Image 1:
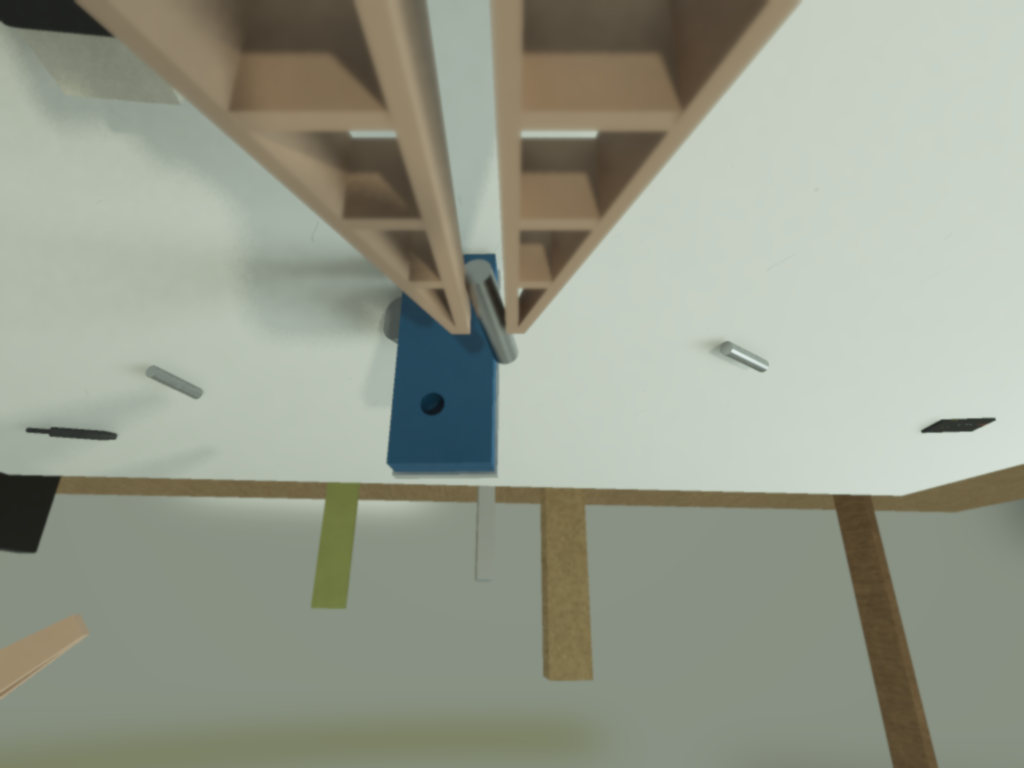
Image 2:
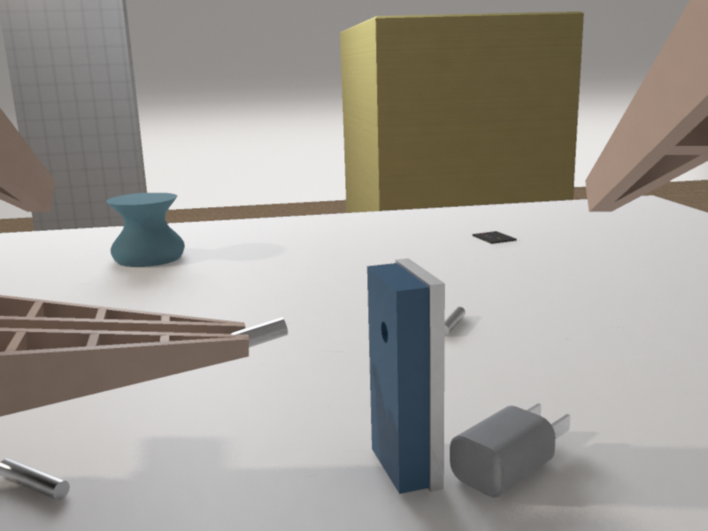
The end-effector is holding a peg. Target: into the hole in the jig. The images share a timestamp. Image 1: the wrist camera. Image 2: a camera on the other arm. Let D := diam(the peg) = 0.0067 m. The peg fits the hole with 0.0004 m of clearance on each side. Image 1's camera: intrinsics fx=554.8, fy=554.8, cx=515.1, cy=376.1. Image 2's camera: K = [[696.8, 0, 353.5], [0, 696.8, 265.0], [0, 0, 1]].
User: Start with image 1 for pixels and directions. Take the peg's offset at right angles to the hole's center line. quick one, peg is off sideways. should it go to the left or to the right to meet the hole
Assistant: to the left
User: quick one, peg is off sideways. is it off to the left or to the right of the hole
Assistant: to the right
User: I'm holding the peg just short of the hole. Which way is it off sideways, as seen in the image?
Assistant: Right.
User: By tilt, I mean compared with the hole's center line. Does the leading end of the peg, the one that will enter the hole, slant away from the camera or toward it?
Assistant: toward
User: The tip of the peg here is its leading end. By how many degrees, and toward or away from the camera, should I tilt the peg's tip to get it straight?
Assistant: 10 degrees, away from the camera.
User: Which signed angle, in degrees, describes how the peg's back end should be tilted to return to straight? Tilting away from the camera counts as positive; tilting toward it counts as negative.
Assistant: -10°
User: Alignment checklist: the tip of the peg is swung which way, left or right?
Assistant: right
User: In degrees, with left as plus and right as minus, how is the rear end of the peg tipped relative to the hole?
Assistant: +5°
